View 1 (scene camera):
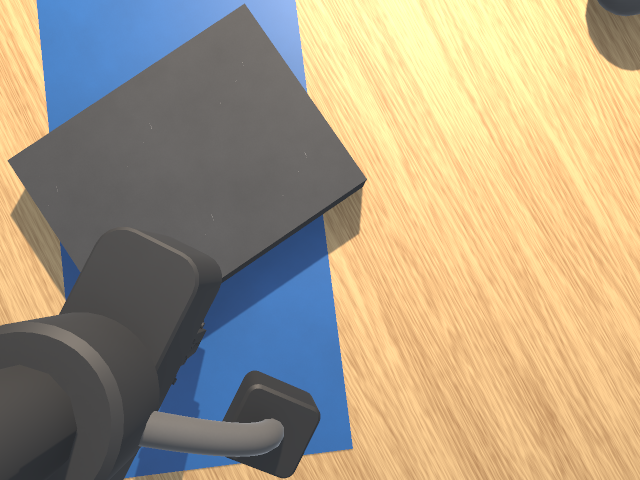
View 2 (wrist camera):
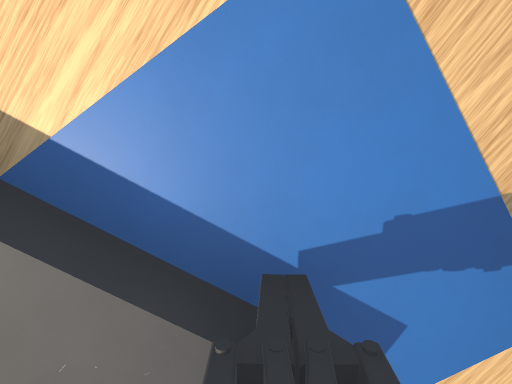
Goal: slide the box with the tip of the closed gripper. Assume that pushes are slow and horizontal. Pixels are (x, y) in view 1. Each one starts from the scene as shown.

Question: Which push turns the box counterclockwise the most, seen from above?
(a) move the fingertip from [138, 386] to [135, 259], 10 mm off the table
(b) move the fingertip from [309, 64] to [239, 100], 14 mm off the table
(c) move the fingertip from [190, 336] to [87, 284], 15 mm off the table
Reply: (b)

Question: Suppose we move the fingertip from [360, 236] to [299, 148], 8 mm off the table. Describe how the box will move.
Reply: It slides, and turns counterclockwise by about 20° (seen from above).

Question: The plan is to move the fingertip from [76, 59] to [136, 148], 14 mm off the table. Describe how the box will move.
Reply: It slides, and turns counterclockwise by about 10° (seen from above).

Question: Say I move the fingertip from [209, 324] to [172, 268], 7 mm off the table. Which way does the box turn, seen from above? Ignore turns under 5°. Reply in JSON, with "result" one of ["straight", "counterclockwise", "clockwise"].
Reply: {"result": "clockwise"}

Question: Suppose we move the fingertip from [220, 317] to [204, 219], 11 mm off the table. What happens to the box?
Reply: It slides along with almost no turn.

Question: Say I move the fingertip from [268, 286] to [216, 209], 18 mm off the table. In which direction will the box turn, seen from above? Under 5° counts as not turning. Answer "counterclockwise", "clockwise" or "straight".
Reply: straight
